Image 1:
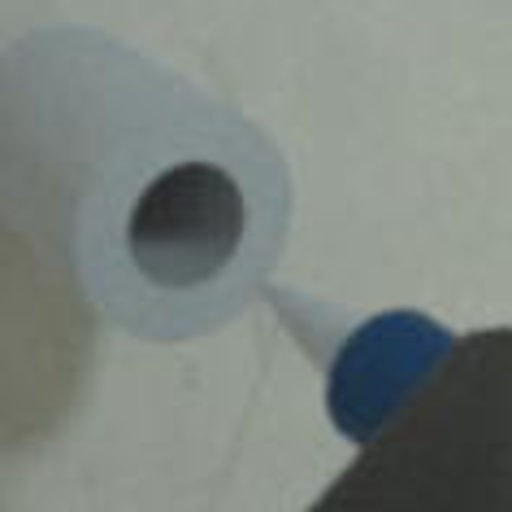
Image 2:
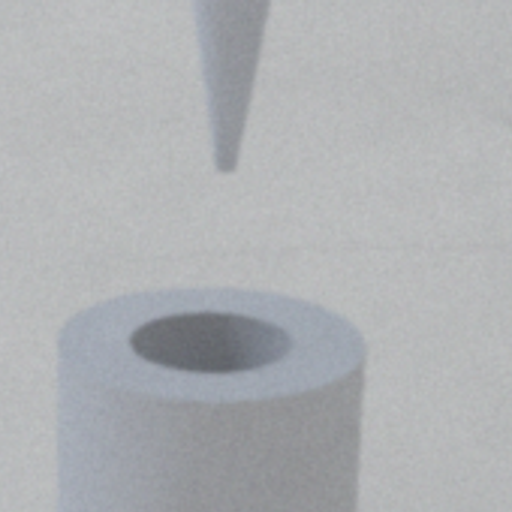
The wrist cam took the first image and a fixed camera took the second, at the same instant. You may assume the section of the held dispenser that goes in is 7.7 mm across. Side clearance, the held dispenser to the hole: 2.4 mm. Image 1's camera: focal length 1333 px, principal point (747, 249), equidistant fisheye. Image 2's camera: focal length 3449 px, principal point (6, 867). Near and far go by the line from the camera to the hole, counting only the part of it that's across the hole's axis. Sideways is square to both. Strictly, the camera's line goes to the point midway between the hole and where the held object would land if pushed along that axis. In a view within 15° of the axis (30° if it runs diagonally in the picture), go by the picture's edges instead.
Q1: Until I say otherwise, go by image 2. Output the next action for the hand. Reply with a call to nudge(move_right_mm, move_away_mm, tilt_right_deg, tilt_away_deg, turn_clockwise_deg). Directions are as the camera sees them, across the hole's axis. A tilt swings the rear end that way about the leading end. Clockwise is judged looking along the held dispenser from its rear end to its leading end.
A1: nudge(-0.7, -0.9, 0, 0, 0)
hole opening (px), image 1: (187, 226)
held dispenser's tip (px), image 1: (262, 284)
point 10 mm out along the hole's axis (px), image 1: (237, 264)
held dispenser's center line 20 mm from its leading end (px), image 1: (390, 379)
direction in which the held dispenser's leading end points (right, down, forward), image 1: [-0.74, -0.34, 0.58]
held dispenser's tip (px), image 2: (225, 170)
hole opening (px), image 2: (211, 342)
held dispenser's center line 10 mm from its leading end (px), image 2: (230, 38)
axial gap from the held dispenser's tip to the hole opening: 13 mm
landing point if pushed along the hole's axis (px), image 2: (220, 338)
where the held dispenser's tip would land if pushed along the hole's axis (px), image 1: (194, 233)
